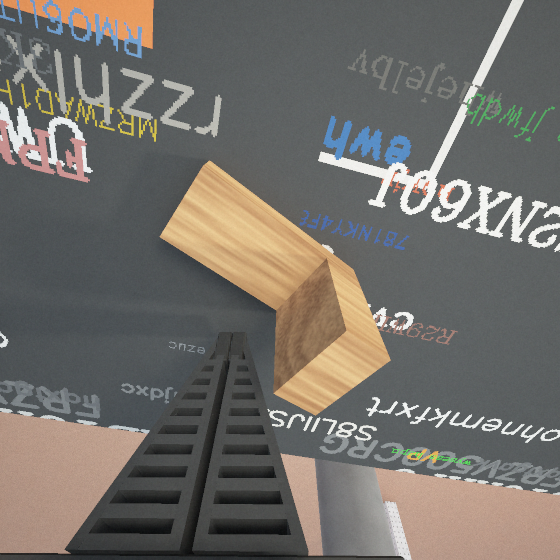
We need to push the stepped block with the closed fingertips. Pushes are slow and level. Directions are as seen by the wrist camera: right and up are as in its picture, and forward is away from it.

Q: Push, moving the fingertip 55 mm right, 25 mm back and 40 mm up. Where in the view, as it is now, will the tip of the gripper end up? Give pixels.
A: (349, 262)

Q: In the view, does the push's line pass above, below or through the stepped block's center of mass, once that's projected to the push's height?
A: Below it

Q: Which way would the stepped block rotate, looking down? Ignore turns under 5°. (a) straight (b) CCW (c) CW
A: b
